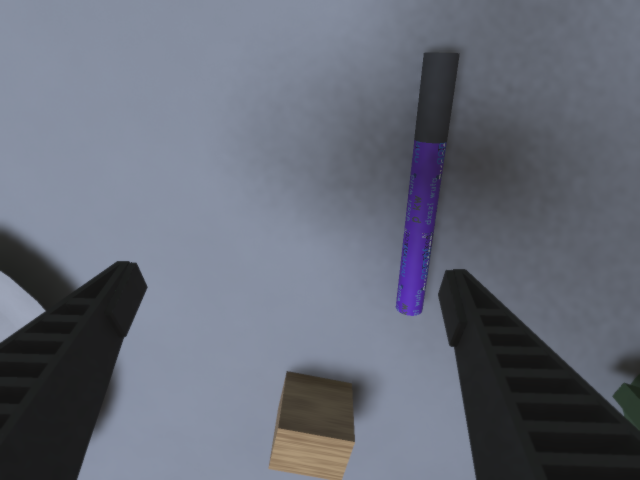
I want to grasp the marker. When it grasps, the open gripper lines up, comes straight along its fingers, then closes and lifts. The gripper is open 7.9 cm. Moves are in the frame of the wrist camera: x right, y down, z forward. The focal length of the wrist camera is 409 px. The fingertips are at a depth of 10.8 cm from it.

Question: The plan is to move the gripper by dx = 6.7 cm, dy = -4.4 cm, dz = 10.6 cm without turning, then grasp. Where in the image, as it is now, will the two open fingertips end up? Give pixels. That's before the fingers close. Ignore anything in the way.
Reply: [357, 174] and [508, 177]

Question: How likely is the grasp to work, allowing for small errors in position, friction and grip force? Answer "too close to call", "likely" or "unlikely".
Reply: likely

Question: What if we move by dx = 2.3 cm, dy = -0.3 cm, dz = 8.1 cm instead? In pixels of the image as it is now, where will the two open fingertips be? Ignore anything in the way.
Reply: [267, 253] and [438, 257]

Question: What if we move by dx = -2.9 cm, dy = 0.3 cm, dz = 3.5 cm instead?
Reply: [104, 275] and [329, 281]

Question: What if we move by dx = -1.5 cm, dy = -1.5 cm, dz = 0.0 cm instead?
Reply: [85, 217] and [382, 223]

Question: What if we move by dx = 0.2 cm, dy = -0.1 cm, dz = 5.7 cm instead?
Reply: [207, 260] and [403, 264]
